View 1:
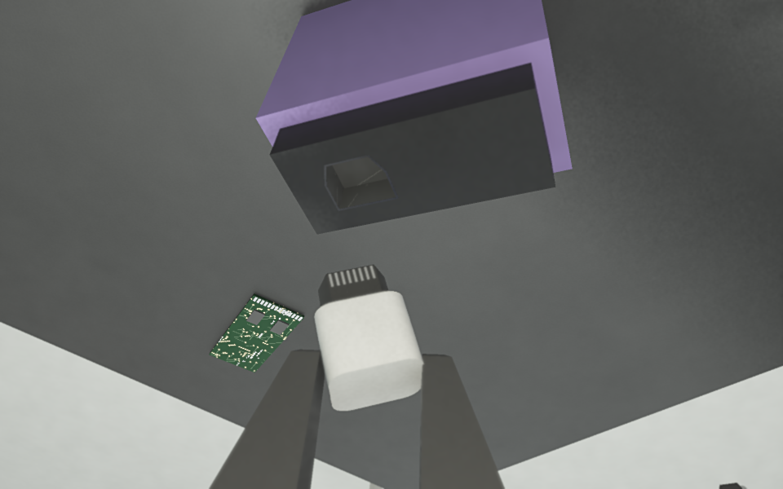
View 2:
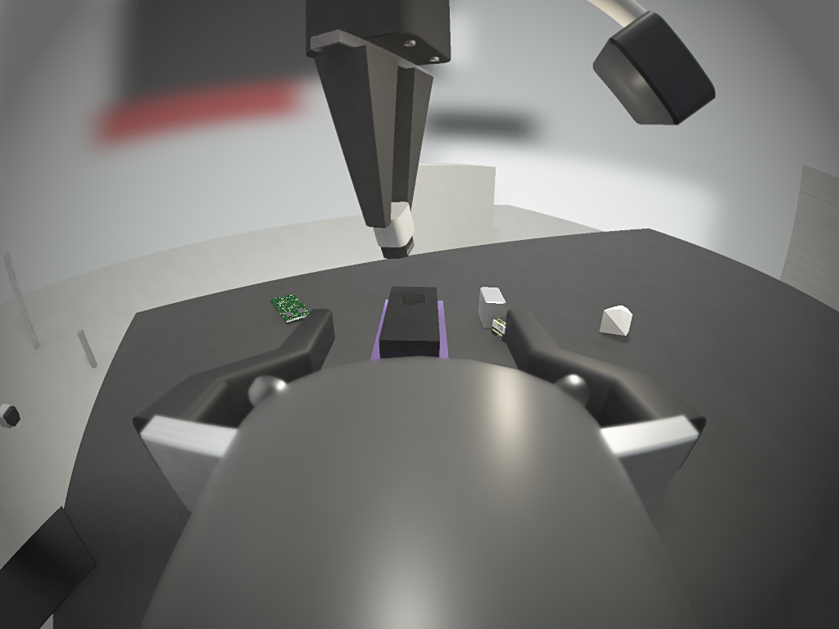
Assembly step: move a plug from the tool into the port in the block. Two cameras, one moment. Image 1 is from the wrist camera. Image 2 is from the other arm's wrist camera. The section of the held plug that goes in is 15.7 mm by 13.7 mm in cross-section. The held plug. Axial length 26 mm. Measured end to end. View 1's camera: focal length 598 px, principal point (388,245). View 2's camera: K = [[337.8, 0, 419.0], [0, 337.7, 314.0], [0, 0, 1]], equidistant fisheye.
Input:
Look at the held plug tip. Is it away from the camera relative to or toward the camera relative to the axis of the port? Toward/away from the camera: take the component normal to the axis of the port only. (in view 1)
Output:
Away

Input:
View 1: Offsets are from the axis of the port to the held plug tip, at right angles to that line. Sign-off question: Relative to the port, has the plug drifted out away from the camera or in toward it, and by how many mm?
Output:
Out away from the camera, 6 mm

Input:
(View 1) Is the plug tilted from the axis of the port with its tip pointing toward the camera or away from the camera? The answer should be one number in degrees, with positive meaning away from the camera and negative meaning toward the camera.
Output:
-1

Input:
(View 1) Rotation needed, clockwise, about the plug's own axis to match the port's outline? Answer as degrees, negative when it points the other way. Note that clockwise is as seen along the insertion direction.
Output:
-19

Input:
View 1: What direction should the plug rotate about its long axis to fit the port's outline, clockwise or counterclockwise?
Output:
Counterclockwise

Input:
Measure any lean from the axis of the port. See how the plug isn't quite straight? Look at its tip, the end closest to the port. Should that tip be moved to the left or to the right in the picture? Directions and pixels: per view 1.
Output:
Right
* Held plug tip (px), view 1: (351,286)
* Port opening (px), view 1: (357,183)
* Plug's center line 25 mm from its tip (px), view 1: (376,381)
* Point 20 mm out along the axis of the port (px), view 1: (346,236)
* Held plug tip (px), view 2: (400,251)
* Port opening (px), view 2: (413,298)
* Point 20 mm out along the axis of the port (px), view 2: (413,266)
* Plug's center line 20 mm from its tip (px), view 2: (392,220)
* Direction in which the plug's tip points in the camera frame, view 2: [0.18, 0.71, 0.68]
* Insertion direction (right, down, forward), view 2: [-0.01, 0.89, 0.46]
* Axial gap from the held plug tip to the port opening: 29 mm
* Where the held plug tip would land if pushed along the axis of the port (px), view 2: (400,297)
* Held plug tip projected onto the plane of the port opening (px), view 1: (366,203)

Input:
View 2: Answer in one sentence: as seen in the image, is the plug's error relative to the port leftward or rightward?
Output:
Its error is leftward.

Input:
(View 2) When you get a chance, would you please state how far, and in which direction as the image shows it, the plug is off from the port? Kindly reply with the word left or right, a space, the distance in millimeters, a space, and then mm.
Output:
left 7 mm

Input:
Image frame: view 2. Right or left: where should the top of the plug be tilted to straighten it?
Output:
right

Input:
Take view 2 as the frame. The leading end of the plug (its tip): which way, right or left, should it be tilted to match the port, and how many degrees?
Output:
Left, 12°
